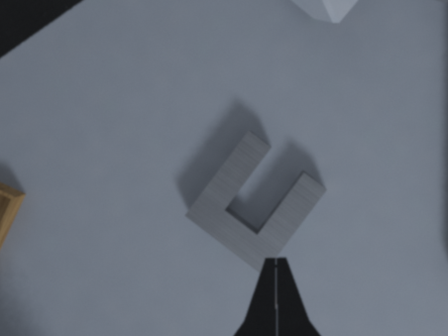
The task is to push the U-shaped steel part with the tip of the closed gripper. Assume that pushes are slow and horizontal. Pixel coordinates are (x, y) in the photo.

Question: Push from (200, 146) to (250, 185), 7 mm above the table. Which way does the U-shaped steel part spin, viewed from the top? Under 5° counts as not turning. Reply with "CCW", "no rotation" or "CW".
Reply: CW

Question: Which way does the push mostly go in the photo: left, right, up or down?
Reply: right
